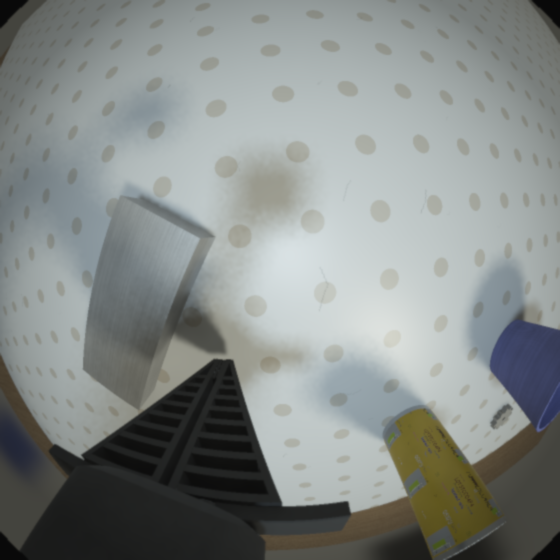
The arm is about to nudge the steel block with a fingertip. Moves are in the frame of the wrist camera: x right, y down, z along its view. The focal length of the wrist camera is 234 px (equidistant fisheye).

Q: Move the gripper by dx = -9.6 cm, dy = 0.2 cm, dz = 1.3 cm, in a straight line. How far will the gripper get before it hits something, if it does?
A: About 3.3 cm
